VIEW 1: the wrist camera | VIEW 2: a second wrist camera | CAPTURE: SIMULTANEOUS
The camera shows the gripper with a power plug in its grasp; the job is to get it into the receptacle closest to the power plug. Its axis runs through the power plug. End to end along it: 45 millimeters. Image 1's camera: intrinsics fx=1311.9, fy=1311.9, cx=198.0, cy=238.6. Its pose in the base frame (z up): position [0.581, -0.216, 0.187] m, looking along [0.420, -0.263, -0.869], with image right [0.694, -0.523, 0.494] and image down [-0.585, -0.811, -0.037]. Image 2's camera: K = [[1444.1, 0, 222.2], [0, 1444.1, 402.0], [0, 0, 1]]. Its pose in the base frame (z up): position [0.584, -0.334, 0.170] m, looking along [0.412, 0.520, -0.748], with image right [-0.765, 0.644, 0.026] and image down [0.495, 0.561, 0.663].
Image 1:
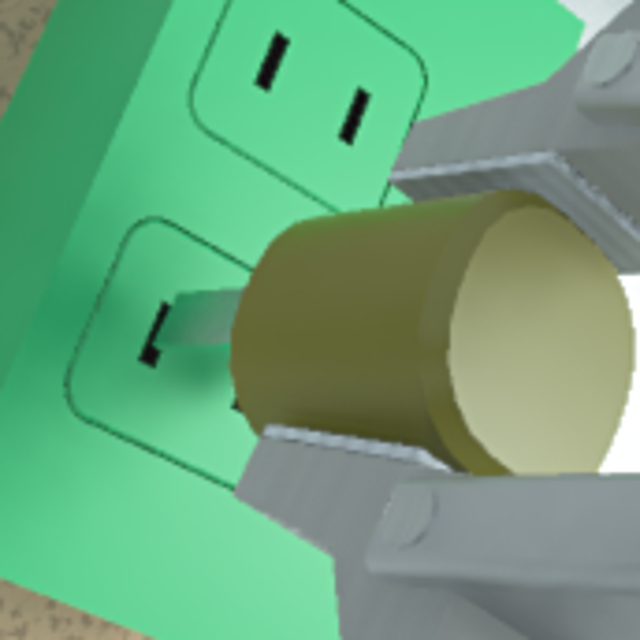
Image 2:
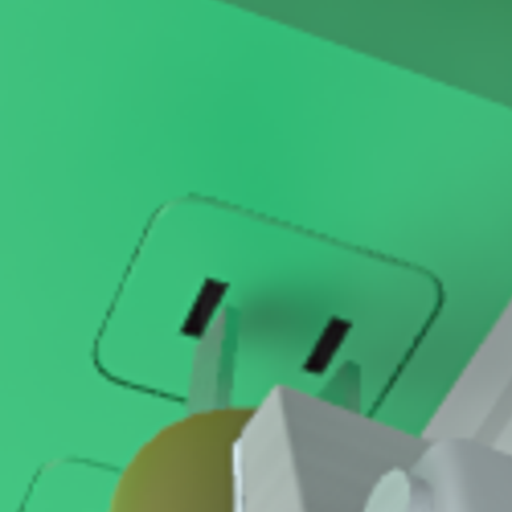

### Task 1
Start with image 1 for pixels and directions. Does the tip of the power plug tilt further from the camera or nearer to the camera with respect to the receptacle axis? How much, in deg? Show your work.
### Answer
Tip at [211, 352]
30 mm back along its center line: [413, 349]
If it were straight, that would be at [385, 365]
The difference has a component of 28.9 px further from the camera
At about 9.09 px/mm, that's 28.9 / 9.09 = 3.2 mm
Its rear end leans asin(3.2 / 30) = 6° that way, so its tip points nearer to the camera
So: nearer, 6 deg
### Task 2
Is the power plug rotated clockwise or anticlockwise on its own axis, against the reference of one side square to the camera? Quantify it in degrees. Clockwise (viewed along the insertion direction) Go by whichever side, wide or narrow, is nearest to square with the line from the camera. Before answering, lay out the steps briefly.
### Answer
Across its tip, its midline runs from [199, 378] to [222, 327]
Square to the camera, that would run from [211, 382] to [210, 322]
So it's rolled about 30° clockwise
So: clockwise, 30 deg
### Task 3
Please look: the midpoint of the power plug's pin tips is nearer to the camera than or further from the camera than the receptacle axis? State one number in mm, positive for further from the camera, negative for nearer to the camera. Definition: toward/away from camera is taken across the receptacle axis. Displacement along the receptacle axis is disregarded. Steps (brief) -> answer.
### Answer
Image 1: tip at [211, 352], receptacle at [205, 359]
Image 2: tip at [278, 354], receptacle at [266, 328]
Let g be the gap along the axis, d the offset away from image 1's camera, and s the offset downward in image 1
s ≈ -0.7 mm
In image 1 it looks 0.6 mm out along the axis: 0.5 g + 0.87 d = 0.6
In image 2 it looks 2.5 mm out along the axis: 0.63 g - 0.09 d - 0.77 s = 2.5
Solving: g = 3.0 mm, d = -1.0 mm
So: -1.0
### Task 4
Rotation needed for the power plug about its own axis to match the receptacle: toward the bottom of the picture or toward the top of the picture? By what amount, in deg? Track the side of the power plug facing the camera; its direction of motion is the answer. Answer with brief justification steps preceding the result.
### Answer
Across its tip, its midline runs from [199, 378] to [222, 327]
Matched to the receptacle, that would run from [201, 379] to [220, 325]
So it's rolled about 6° toward the top of the picture
So: down, 6 deg
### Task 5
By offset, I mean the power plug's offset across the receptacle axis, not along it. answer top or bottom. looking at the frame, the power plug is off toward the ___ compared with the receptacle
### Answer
top
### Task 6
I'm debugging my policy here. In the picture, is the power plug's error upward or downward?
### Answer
Upward
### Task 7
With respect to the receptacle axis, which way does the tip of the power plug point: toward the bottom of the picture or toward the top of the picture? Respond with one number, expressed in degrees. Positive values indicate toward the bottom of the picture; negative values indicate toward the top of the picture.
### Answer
3
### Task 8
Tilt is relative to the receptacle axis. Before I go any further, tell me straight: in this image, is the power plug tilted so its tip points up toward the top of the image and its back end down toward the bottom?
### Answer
No
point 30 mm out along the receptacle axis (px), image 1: [373, 373]
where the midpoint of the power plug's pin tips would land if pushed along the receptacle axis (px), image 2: [276, 334]
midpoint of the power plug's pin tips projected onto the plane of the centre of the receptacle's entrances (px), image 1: [197, 351]
